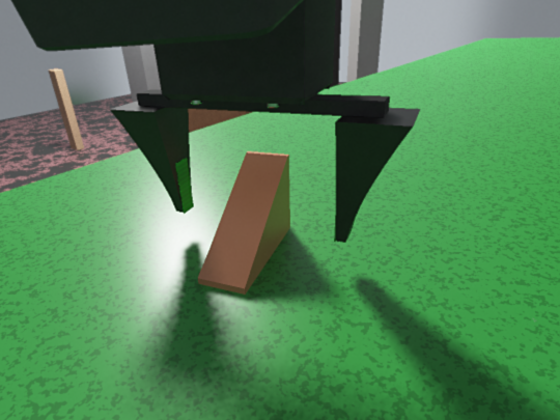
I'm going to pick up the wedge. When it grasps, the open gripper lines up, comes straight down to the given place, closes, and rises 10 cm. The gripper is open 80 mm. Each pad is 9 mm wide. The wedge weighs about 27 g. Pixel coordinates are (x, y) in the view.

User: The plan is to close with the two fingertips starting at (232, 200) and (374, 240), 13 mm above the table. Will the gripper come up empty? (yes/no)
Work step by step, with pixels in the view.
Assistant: Way in: clear.
The fingers overlap it by 28 mm from their tips.
Width at the pads: 22 mm
Once gripped, the pads press on it head-on.
Weight: about 27 g
Center of mass: (254, 219), 13 mm horizontally from the middle of where it's gripped
The pads can hold that.
Answer: no
